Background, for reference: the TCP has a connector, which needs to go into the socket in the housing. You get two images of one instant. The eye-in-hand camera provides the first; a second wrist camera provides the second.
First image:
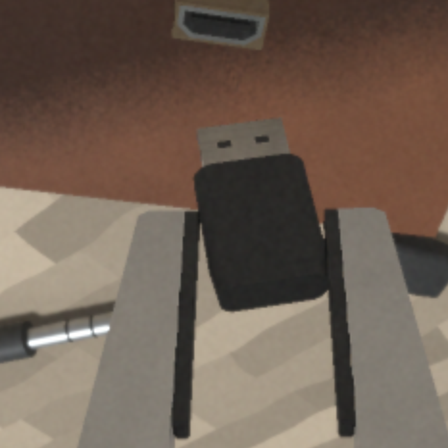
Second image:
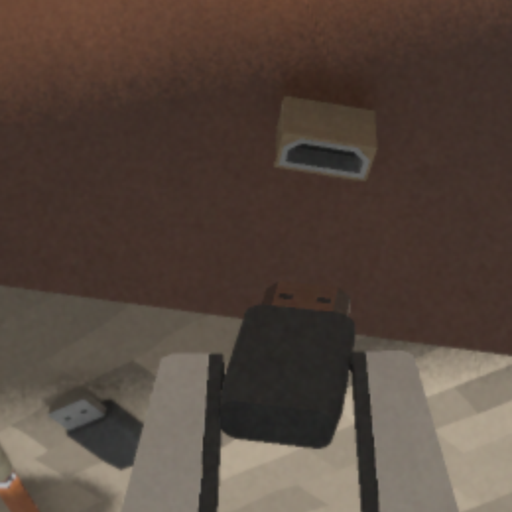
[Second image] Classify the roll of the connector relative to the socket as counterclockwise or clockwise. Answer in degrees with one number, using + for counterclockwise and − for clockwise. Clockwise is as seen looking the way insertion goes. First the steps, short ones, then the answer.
Across its tip, its midline runs from (266, 289) to (350, 298)
Matched to the socket, that would run from (267, 283) to (349, 305)
So it's rolled about 11° counterclockwise
So: 11
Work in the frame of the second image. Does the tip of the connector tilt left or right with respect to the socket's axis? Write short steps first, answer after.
Tip at (308, 294)
30 mm back along its center line: (277, 418)
If it were straight, that would be at (308, 444)
The difference has a component of 29.6 px left
At about 6.97 px/mm, that's 29.6 / 6.97 = 4.2 mm
Its back end leans asin(4.2 / 30) = 8° that way, so its tip points right
So: Right
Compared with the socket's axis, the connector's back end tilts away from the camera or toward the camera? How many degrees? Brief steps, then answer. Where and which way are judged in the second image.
If it were straight, the connector would be seen about 47° from end-on
It's seen about 37° from end-on
Its back end leans 47 - 37 = 10° toward the camera, so its tip points away from the camera
So: Toward, 10°
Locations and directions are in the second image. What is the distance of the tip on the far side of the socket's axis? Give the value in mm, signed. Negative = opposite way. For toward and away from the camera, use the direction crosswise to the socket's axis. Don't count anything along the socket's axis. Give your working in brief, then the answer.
The second image: tip at (308, 294), socket at (325, 157)
The first image: tip at (239, 130), socket at (220, 26)
Let g be the gap along the axis, d the offset away from the second image's camera, and s the offset to the right in the second image
s ≈ -3.2 mm
In the second image it looks 22.0 mm out along the axis: 0.63 g + 0.78 d + 0.01 s = 22.0
In the first image it looks 16.9 mm out along the axis: 0.55 g - 0.83 d + 0.05 s = 16.9
Solving: g = 33.2 mm, d = 1.4 mm
So: 1.4
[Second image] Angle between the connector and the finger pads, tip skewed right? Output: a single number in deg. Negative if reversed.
10
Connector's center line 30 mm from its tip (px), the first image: (272, 285)
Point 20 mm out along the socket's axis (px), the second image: (326, 231)
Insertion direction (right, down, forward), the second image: [0.02, -0.77, 0.64]
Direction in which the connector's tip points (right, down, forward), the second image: [0.17, -0.63, 0.75]
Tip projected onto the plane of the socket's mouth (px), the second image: (308, 164)
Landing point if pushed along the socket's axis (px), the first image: (236, 19)
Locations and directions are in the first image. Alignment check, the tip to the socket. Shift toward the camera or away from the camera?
Away
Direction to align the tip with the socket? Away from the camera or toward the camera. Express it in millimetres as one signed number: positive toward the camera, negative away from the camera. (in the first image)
-1.6
